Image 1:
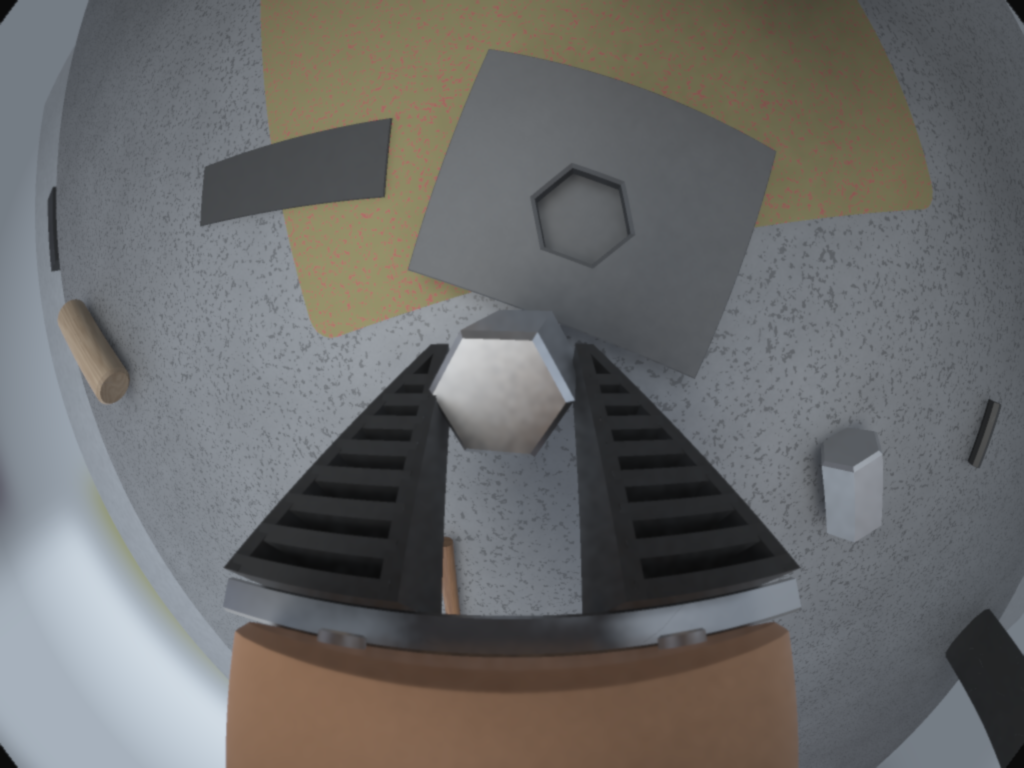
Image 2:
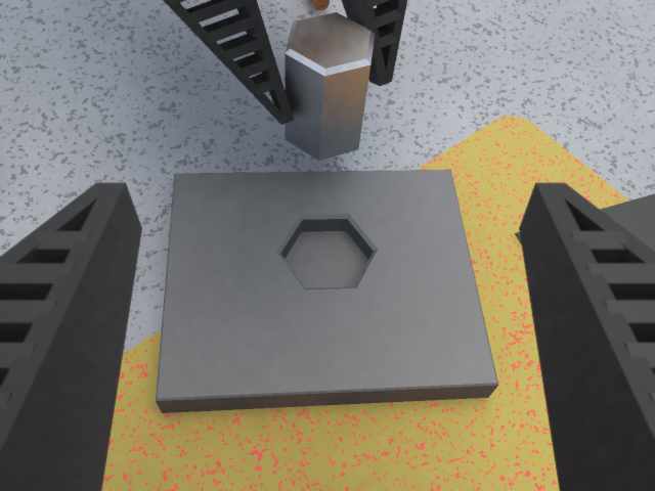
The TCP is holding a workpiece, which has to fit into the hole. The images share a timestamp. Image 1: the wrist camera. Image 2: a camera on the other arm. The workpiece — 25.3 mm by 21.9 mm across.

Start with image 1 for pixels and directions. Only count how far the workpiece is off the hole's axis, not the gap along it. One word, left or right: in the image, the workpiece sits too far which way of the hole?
left
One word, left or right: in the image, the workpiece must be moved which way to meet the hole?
right
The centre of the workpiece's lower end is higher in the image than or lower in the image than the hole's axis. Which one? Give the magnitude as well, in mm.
Lower, 35 mm
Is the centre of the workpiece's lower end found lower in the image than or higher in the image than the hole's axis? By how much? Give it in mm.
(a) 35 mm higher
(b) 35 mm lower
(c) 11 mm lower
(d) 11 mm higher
b
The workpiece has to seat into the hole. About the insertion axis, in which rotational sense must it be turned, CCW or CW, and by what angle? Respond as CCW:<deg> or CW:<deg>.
CW:19
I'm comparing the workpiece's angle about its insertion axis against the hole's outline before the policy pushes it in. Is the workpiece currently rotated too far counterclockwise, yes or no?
Yes.
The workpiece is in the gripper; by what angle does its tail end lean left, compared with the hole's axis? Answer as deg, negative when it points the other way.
0
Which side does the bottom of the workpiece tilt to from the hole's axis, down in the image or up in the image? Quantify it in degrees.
Up, 1 degree
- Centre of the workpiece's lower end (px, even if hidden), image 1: [525, 353]
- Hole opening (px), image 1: [582, 214]
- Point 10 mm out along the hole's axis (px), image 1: [583, 208]
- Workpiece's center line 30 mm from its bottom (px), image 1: [501, 390]
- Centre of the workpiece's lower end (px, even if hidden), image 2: [324, 132]
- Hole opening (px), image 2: [327, 250]
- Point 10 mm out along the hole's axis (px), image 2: [329, 230]
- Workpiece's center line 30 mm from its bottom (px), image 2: [330, 51]
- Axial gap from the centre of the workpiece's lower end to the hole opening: 7 mm
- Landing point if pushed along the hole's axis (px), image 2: [323, 147]
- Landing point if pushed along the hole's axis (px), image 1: [529, 348]
